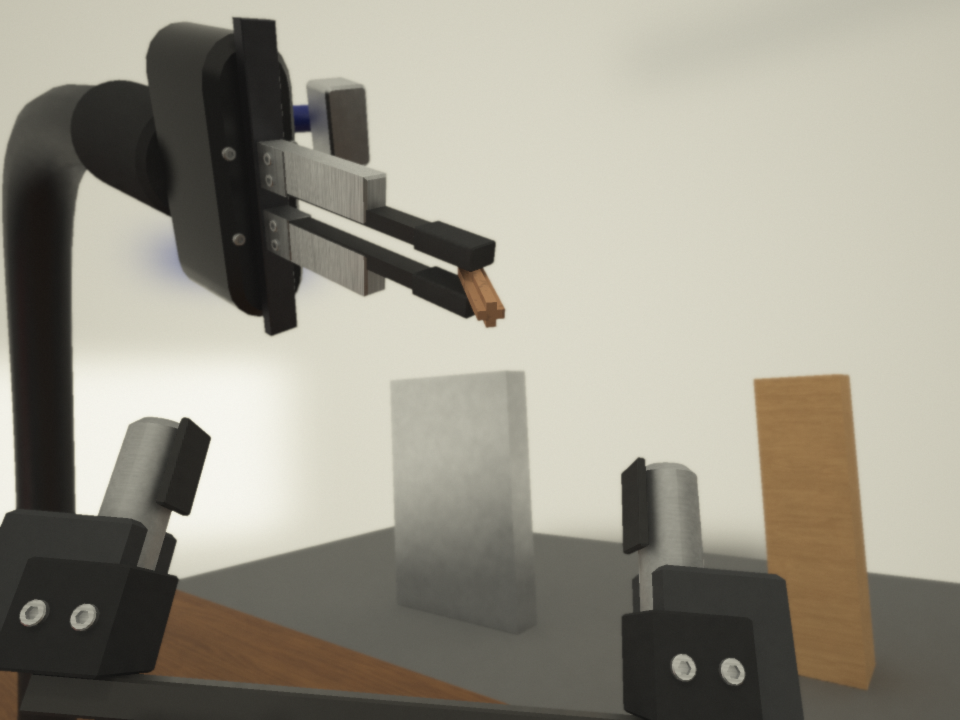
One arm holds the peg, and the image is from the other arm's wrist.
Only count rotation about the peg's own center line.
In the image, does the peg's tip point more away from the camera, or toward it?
toward

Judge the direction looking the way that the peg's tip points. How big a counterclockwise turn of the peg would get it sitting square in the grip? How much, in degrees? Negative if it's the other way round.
4.7

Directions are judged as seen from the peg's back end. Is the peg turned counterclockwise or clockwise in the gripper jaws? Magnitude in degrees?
4.7 degrees clockwise

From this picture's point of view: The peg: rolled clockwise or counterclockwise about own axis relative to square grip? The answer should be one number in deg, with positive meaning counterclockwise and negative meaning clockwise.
4.7
